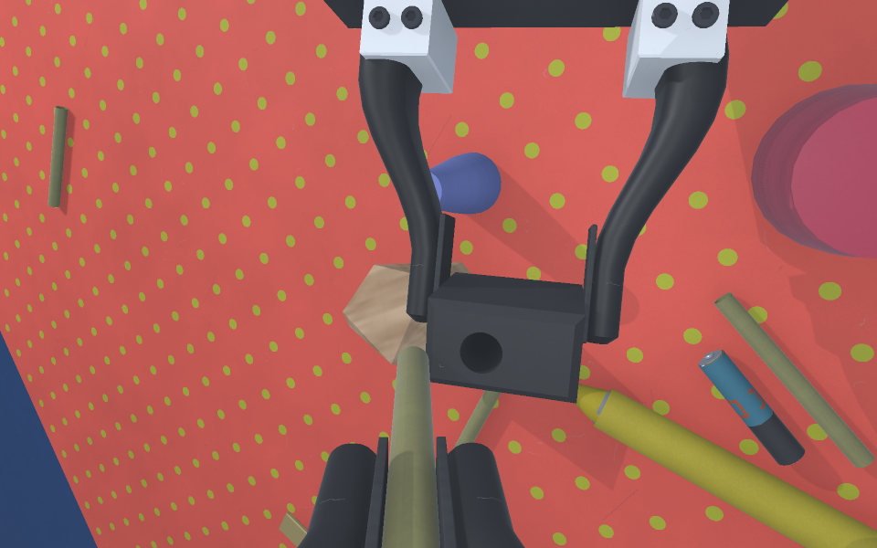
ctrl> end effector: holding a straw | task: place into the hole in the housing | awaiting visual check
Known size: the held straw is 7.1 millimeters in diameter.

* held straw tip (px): (413, 361)
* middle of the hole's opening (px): (481, 353)
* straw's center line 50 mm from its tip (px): (411, 503)
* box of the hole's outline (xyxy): [459, 332, 502, 373]
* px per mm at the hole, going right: 4.5
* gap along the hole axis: 1 mm
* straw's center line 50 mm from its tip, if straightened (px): (311, 488)
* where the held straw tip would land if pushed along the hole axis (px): (414, 359)
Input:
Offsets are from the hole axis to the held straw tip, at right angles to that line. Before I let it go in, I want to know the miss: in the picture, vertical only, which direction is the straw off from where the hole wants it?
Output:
Down
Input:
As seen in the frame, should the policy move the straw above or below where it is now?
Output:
Above
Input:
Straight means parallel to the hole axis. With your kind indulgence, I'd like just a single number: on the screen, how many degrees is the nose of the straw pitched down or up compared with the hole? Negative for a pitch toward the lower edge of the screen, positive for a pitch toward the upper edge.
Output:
+2°
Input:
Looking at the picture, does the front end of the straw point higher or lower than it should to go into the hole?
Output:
higher
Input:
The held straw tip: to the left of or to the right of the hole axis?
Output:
left
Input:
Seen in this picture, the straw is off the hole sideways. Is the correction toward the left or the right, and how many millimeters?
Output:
Toward the right, 15 mm
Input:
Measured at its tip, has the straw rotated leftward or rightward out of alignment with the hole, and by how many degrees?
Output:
Leftward, 16°
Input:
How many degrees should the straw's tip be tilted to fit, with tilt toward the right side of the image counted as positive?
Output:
16°
